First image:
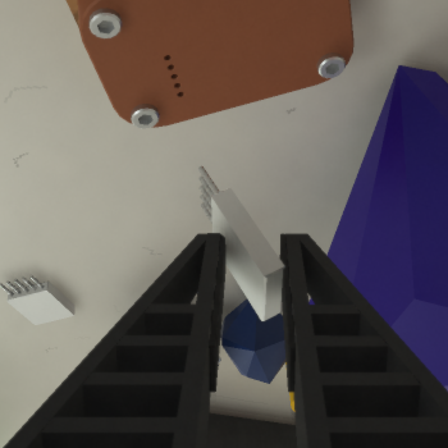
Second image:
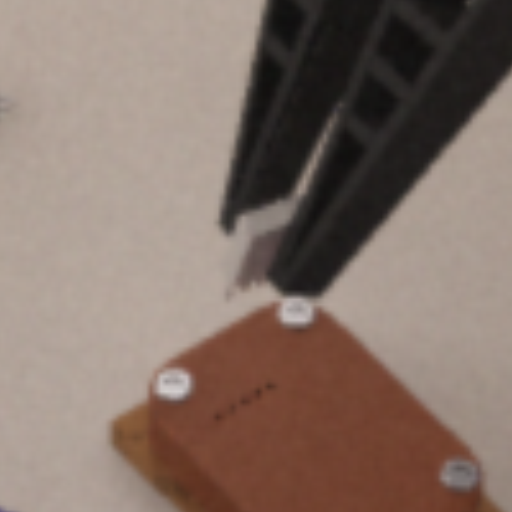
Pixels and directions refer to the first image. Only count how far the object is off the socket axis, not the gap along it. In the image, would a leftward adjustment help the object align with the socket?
Yes

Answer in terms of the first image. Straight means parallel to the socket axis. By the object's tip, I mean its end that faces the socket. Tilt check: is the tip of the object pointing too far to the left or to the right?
left

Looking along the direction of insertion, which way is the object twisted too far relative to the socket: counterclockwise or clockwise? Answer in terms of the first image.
clockwise

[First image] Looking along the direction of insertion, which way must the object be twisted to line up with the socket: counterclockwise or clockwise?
counterclockwise

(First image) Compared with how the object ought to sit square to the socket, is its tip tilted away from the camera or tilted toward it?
Toward it

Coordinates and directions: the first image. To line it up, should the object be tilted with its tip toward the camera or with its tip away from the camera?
Tilt it 3° with its tip away from the camera.
